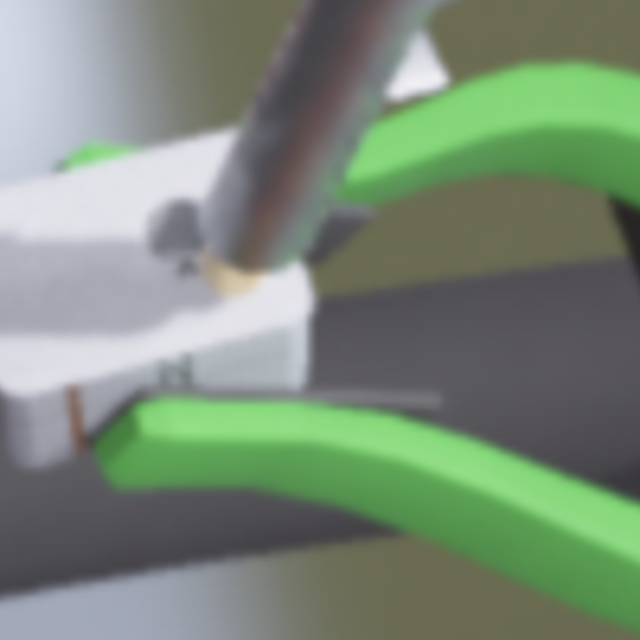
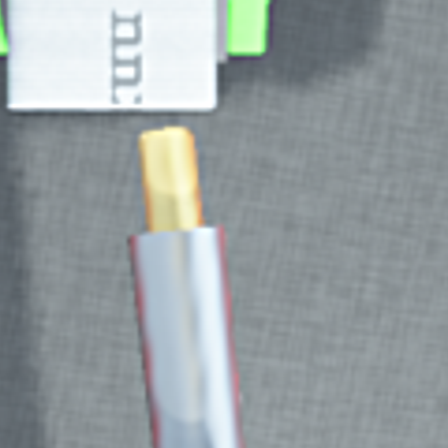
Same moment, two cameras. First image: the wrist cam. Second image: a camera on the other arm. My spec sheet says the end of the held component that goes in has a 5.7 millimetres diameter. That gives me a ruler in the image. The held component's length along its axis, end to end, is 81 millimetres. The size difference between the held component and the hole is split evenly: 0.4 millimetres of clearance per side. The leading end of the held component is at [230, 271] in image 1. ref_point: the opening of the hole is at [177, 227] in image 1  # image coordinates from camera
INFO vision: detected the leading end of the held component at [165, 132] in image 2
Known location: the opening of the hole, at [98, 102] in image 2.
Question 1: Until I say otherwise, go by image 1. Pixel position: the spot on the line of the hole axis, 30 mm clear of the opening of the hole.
[170, 50]
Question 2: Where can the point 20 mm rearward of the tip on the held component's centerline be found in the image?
[281, 172]
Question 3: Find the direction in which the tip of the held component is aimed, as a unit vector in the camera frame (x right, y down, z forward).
[-0.31, 0.50, 0.81]
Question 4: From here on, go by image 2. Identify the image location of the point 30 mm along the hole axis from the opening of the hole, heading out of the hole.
[100, 384]
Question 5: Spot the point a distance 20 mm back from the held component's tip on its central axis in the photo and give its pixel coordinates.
[185, 328]
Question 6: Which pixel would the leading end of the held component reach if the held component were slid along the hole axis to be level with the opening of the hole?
[165, 104]
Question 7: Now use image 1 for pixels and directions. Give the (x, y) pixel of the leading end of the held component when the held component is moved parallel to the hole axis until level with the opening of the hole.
[230, 286]
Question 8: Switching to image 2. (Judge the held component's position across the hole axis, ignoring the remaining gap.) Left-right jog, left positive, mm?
6.9 mm
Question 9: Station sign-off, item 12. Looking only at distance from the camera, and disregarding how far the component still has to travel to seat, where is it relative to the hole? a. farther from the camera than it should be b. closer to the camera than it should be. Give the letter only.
b
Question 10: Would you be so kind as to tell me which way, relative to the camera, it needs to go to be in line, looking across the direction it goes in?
Away from the camera
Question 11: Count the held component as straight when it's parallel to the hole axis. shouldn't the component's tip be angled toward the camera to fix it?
yes
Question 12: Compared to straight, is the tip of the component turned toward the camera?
No
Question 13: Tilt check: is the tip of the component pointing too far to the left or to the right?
left
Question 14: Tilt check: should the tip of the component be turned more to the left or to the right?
right
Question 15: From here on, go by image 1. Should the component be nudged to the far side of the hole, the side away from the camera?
Yes
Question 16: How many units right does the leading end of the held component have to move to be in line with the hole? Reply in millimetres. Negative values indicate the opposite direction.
-4.7
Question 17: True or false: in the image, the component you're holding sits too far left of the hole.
False
